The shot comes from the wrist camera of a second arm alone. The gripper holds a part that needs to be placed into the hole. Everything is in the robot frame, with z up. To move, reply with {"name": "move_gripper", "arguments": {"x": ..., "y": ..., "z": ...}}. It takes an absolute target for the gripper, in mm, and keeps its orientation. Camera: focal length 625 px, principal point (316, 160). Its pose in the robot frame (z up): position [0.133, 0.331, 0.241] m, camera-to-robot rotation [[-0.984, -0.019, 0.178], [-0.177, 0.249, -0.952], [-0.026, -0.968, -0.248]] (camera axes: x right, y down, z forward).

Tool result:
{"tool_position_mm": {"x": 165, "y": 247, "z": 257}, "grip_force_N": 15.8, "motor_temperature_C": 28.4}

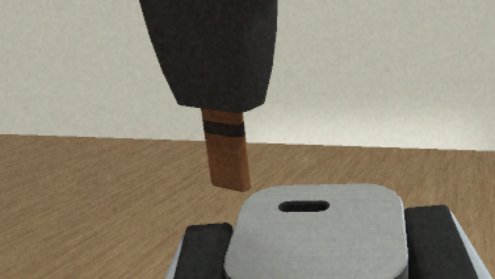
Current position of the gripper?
{"x": 165, "y": 247, "z": 257}
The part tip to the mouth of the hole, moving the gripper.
{"name": "move_gripper", "arguments": {"x": 154, "y": 242, "z": 252}}
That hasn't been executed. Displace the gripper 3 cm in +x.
{"name": "move_gripper", "arguments": {"x": 195, "y": 247, "z": 257}}
